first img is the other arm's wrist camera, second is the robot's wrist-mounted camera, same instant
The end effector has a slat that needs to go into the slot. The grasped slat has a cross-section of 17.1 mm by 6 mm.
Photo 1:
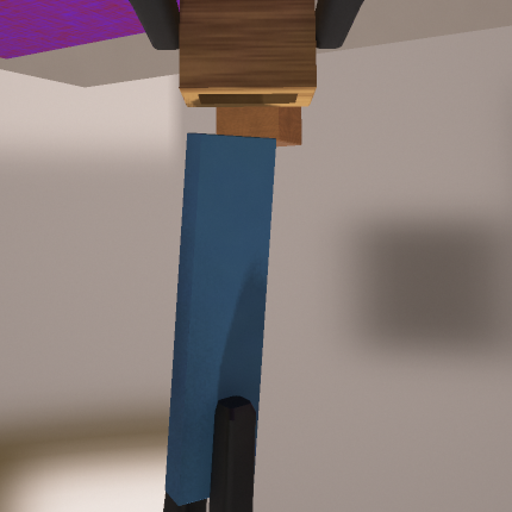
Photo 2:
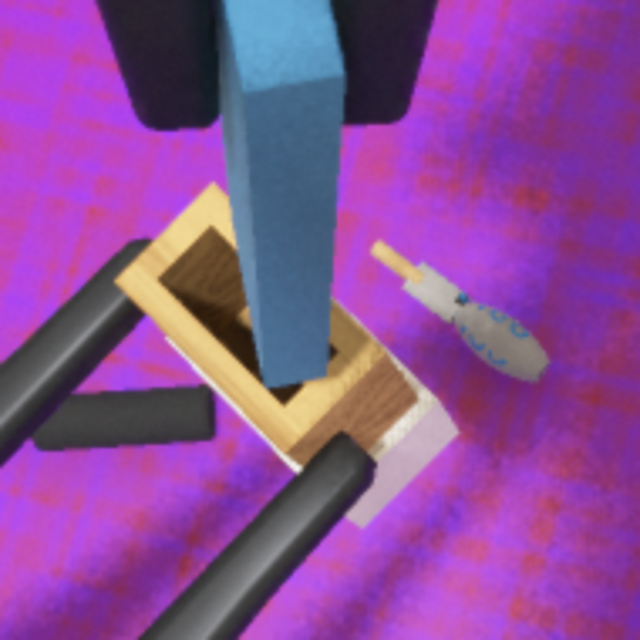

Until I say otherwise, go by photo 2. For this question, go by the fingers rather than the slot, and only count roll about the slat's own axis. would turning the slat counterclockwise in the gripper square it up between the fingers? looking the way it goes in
no
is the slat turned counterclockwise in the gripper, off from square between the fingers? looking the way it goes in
yes
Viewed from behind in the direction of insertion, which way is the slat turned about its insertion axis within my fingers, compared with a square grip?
Anticlockwise
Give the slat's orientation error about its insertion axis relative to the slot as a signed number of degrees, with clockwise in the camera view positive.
32.5°
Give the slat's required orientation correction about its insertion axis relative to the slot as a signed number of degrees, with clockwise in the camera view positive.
-32.5°
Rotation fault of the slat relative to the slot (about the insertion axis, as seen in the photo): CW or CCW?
CW
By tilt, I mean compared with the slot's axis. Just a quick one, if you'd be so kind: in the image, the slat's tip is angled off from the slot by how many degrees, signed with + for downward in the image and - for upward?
+4.1°
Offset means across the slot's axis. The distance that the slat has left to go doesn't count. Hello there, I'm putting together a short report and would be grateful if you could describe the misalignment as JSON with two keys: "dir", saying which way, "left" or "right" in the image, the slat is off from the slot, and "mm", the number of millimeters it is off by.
{"dir": "right", "mm": 4.5}
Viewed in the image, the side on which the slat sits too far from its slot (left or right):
Right
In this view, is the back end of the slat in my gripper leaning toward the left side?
No
